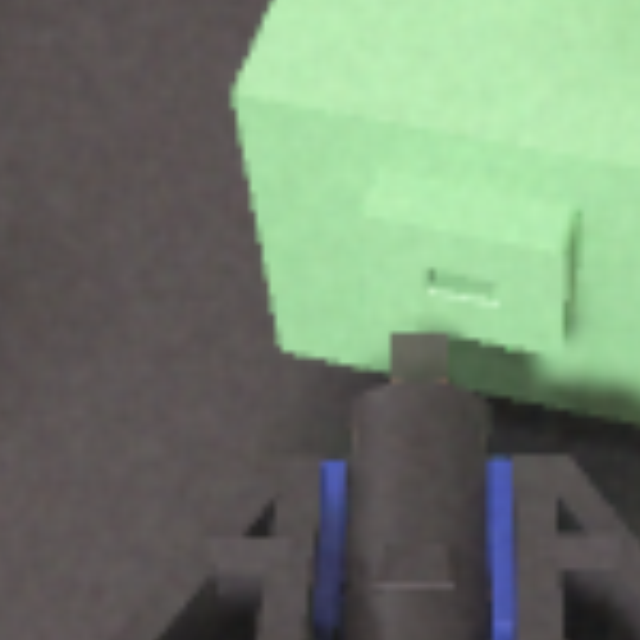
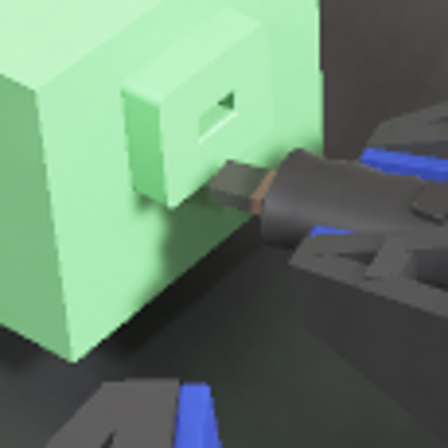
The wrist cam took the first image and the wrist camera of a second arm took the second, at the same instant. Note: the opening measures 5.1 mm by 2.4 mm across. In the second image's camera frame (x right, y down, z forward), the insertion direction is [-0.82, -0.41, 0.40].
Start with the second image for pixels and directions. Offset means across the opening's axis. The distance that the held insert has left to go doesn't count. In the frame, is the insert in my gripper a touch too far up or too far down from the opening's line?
down
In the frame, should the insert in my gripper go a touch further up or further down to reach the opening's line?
up
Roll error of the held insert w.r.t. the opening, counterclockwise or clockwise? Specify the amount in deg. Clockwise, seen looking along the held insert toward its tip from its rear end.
Can't tell exactly from this view: probably between 19° clockwise and 10° counterclockwise. A closer look or another angle would help.
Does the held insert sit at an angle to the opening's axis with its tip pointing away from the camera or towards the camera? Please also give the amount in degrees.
10° towards
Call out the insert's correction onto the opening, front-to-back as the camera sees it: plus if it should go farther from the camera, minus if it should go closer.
-2 mm
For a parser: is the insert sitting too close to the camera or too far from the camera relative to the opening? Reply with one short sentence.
It is too far from the camera.
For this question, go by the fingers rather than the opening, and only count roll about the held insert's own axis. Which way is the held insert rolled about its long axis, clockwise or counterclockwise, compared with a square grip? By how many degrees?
Unclear from this view: somewhere between 5° clockwise and 24° counterclockwise. I'd look again from closer, or from another side.
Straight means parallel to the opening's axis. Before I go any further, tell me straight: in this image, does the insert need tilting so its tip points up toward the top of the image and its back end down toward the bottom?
Yes
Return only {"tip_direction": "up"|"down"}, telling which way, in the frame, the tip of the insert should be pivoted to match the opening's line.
{"tip_direction": "up"}
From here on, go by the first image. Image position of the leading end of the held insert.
(420, 339)
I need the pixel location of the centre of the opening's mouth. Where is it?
(462, 288)
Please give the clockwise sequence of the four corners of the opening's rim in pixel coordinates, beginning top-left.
(429, 271), (495, 284), (495, 304), (430, 291)
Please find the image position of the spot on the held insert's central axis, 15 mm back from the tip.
(418, 509)
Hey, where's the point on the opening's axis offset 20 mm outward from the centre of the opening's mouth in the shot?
(389, 516)
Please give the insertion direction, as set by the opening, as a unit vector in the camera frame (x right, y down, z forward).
[0.25, -0.83, 0.50]
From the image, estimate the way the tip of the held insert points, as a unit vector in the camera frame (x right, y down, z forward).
[0.00, -0.85, 0.53]
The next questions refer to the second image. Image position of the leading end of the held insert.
(217, 180)
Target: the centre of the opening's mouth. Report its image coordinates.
(218, 115)
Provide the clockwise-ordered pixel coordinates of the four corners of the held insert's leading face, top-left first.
(227, 158), (228, 173), (208, 201), (206, 186)
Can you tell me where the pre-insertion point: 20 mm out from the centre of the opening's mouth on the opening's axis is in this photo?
(391, 198)
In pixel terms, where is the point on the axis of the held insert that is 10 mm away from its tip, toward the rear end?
(316, 205)
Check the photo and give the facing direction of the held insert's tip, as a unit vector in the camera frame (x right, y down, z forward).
[-0.94, -0.25, 0.25]
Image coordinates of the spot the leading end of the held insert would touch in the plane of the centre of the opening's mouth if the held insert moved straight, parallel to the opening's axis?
(201, 172)
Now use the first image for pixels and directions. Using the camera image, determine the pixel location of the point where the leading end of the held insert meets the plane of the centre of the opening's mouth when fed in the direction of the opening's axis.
(427, 318)
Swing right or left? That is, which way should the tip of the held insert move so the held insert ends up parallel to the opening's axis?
right
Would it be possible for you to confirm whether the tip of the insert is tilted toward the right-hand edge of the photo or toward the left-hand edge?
It is tilted toward the left-hand edge.
